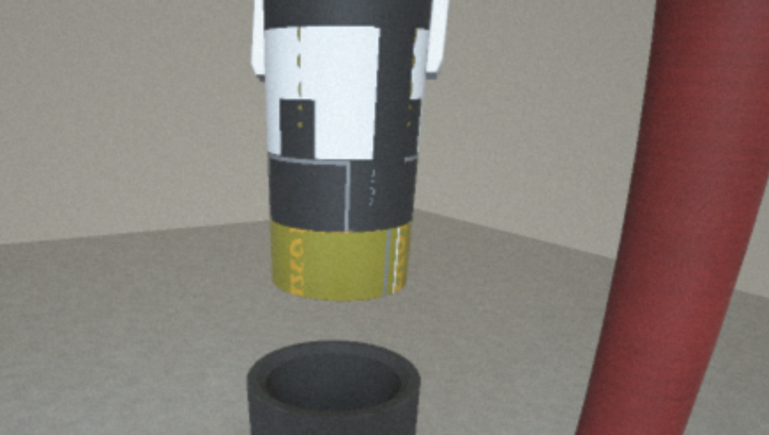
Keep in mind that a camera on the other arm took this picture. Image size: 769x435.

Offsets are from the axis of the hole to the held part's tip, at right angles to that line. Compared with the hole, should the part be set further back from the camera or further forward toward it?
Further forward

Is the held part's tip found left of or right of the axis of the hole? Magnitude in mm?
right, 1.2 mm

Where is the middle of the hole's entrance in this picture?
(333, 373)

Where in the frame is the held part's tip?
(338, 279)

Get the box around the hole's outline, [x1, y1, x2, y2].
[265, 346, 400, 406]

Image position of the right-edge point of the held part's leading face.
(406, 280)

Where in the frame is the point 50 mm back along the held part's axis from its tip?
(346, 33)

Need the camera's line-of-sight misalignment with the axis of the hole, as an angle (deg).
64°

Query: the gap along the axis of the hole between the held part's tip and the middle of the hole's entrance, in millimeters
21.3 mm

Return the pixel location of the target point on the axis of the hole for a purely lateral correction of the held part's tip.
(333, 291)

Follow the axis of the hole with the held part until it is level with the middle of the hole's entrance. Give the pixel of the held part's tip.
(337, 358)

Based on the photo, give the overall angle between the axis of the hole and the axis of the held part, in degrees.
1°
